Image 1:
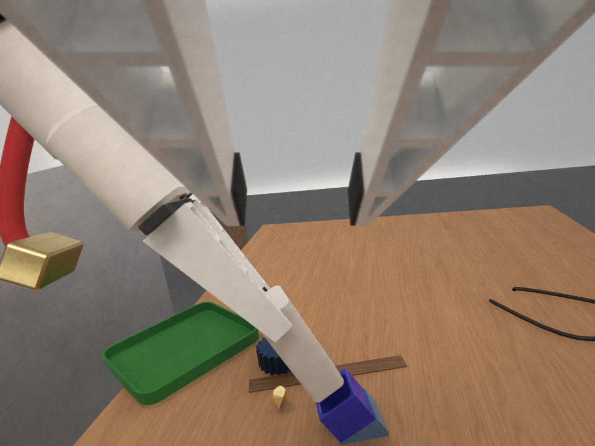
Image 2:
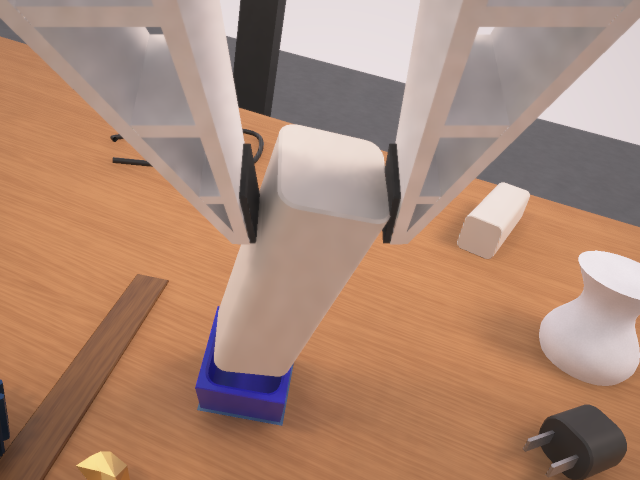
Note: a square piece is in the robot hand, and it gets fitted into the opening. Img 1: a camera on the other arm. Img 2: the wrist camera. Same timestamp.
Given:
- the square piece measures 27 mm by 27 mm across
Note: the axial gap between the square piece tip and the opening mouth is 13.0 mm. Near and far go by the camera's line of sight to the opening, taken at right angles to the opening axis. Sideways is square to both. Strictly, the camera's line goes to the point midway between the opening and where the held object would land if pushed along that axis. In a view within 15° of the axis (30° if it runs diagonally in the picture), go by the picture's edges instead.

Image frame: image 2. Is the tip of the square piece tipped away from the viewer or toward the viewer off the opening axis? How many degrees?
Toward, 5°

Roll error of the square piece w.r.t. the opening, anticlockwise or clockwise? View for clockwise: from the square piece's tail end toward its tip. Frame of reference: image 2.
Anticlockwise

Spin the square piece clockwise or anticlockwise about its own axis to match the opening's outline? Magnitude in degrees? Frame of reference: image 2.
Clockwise, 9°

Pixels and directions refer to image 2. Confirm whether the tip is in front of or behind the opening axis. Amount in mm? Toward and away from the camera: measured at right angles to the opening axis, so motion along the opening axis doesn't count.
Behind, 0.6 mm

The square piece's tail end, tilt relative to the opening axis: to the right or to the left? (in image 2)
Right

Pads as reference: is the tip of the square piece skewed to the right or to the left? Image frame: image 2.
Left

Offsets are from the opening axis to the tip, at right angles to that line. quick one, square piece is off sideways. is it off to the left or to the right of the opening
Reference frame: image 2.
to the right

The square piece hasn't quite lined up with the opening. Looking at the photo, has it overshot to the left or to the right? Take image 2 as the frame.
It has overshot to the right.

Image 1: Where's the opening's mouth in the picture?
(332, 392)

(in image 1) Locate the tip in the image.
(324, 382)

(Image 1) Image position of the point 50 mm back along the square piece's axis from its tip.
(294, 341)

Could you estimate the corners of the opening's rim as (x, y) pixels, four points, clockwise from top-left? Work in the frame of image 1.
(316, 390), (343, 371), (351, 394), (321, 414)

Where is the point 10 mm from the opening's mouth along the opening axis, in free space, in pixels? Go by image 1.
(325, 384)

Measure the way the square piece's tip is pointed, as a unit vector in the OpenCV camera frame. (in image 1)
[0.46, 0.77, 0.45]

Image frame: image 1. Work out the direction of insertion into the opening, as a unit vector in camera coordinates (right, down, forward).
[0.59, 0.76, 0.28]

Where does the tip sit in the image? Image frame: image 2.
(253, 339)

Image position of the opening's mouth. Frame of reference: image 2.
(249, 352)

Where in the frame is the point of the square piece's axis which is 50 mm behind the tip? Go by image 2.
(289, 263)

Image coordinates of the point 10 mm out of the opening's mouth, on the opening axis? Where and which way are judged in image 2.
(250, 343)

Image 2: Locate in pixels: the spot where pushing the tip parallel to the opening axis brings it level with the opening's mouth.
(252, 351)

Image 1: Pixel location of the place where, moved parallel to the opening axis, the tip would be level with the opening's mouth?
(333, 392)
